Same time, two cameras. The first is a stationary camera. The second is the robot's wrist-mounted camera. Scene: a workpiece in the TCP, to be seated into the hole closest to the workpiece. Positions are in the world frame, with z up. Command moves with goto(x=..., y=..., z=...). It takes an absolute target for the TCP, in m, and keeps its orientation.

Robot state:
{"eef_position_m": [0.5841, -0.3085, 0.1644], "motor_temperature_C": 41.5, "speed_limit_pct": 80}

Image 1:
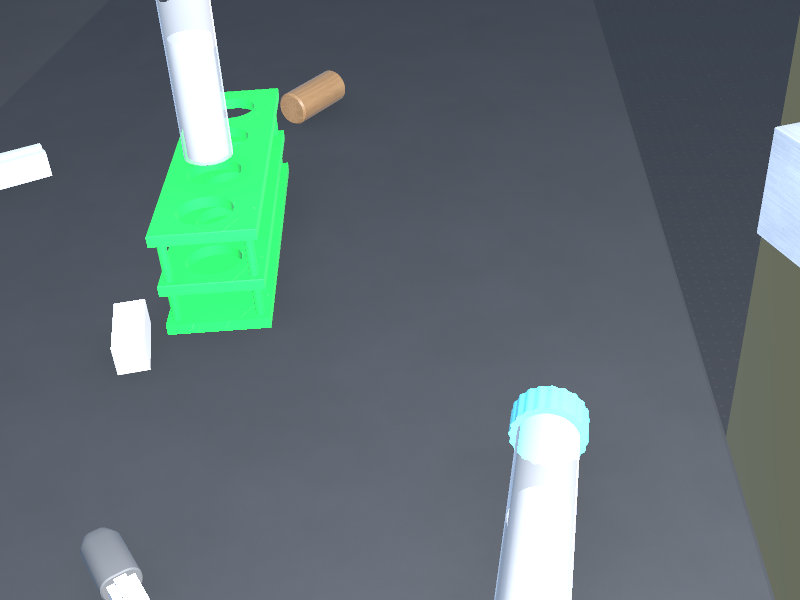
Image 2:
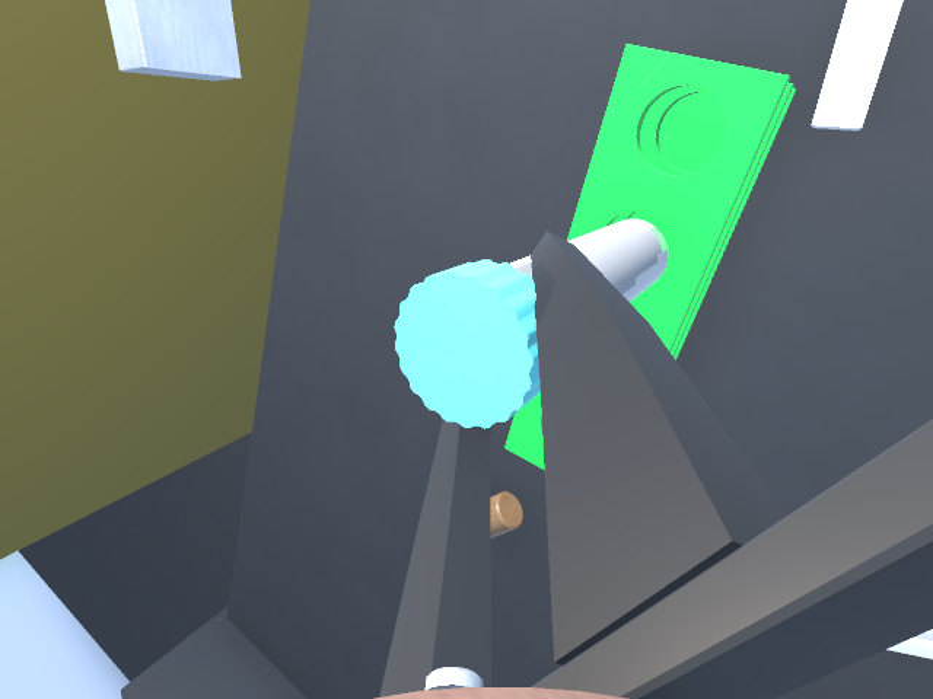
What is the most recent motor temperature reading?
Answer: 41.5 C
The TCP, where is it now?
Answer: [0.5841, -0.3085, 0.1644]
